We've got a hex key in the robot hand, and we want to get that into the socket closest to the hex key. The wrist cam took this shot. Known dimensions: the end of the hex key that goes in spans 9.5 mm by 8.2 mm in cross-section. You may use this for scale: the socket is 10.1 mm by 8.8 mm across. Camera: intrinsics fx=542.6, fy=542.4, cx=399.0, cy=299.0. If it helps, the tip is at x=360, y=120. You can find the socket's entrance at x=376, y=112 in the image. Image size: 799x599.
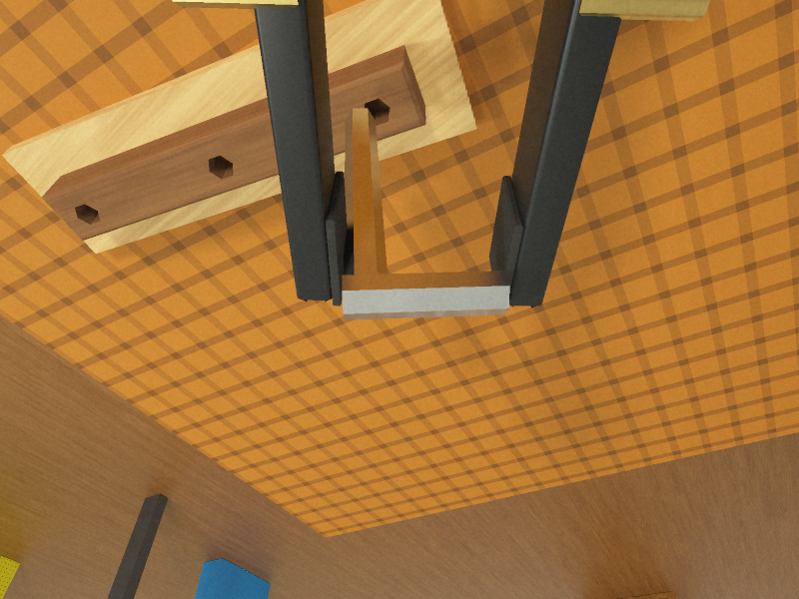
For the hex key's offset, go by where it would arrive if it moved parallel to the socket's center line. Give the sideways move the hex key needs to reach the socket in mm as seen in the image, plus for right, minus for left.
+4.9 mm
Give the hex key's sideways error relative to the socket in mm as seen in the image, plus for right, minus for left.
-4.9 mm
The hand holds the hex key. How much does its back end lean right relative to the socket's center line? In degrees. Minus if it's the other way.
4.8
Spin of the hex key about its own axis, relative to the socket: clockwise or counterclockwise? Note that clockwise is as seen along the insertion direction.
Clockwise
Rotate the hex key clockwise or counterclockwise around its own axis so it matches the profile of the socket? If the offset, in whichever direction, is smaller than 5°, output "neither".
Counterclockwise
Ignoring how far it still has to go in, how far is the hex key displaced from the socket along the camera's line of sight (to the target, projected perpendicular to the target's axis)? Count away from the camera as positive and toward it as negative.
-4.2 mm
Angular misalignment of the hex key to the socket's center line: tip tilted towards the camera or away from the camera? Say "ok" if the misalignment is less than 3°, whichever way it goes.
ok
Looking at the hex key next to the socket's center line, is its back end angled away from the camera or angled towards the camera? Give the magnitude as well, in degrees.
Towards, 1.0°
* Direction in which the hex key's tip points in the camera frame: [-0.07, -0.68, 0.73]
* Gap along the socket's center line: 16.4 mm
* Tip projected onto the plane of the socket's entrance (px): x=363, y=98
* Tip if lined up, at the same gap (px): x=374, y=134
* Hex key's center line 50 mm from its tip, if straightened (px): x=346, y=210
